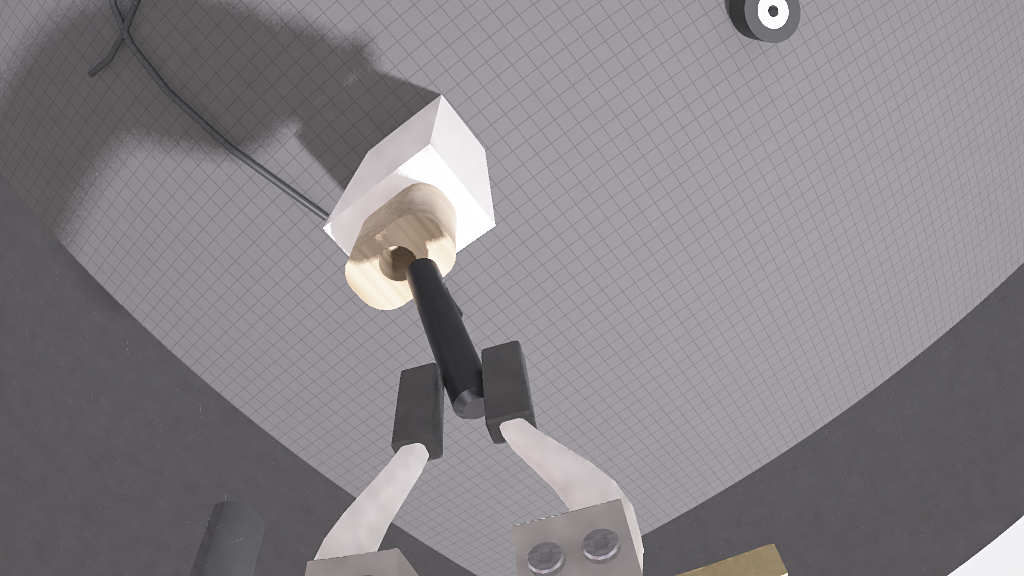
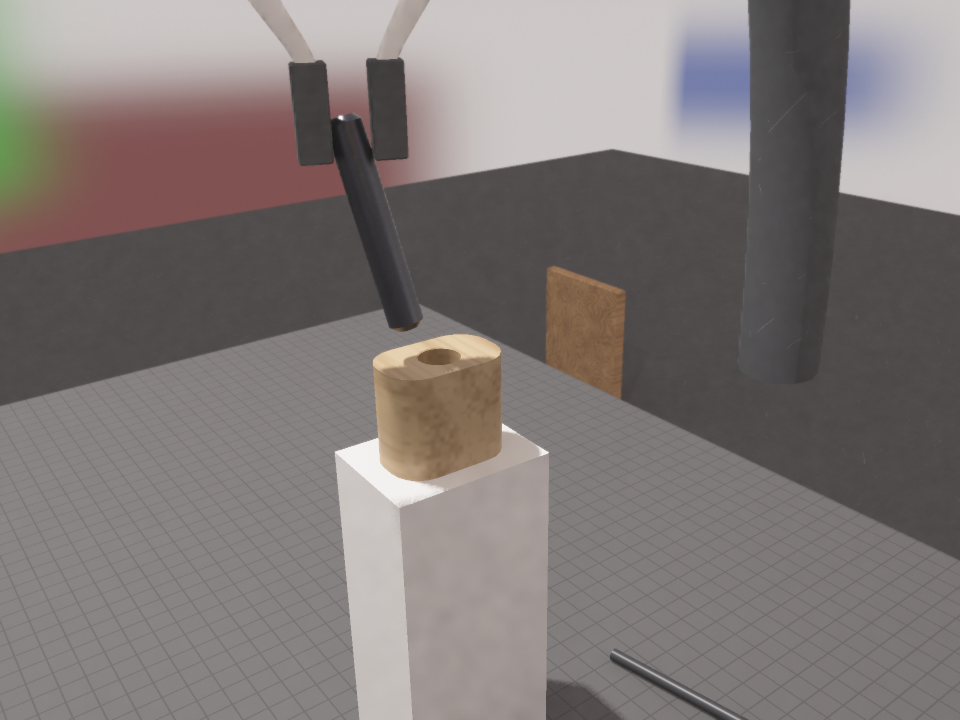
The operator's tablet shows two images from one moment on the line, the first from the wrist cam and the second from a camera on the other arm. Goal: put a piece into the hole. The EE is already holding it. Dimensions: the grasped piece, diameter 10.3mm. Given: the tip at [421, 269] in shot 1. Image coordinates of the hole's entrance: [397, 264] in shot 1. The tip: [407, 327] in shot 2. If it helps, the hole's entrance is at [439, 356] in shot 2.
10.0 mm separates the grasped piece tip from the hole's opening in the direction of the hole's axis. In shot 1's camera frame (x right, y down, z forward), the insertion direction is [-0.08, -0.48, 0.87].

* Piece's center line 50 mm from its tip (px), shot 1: [464, 376]
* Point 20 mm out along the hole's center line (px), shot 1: [391, 294]
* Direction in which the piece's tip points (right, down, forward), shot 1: [-0.33, -0.54, 0.78]
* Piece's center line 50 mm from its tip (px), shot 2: [353, 156]
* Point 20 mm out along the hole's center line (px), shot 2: [436, 291]
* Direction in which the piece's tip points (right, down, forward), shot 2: [0.27, 0.92, 0.28]
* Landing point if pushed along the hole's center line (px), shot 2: [409, 360]
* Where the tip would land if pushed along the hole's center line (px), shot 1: [423, 255]
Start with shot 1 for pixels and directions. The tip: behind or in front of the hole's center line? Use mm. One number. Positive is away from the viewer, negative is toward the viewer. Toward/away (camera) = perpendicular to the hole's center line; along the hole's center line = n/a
-5
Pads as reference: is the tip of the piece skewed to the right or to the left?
Left
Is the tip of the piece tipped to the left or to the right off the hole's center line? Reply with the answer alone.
Left
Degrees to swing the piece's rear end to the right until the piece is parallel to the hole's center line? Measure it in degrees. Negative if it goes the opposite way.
-16
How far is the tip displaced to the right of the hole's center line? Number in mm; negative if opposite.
8
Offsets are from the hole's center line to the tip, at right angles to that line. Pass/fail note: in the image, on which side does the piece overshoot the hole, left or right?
Right
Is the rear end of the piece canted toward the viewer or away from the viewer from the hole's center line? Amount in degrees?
Away, 2°
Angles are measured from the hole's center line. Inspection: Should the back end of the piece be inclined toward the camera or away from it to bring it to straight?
The back end should be inclined 2° toward the camera.
